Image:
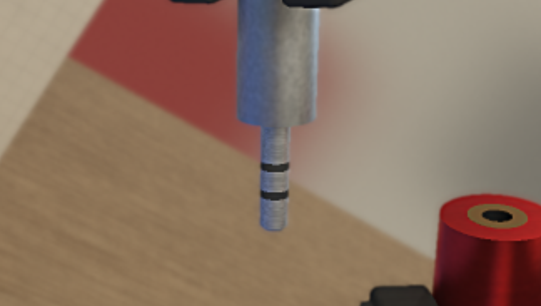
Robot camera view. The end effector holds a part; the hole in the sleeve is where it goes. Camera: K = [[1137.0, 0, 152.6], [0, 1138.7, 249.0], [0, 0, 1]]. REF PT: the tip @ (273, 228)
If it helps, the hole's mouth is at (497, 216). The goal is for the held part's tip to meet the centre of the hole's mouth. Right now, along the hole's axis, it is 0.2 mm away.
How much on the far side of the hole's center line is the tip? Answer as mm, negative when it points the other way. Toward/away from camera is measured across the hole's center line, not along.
-8
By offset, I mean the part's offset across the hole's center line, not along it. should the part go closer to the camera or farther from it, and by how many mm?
farther from the camera, 8 mm
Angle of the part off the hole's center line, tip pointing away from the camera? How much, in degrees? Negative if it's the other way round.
-5
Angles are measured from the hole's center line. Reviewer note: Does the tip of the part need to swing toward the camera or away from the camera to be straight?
The tip needs to swing 5° away from the camera.
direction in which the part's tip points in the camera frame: [0.02, 0.93, 0.36]
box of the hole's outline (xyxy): [481, 209, 512, 222]
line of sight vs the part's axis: 70°
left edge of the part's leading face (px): (263, 227)
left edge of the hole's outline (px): (481, 215)
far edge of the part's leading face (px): (274, 224)
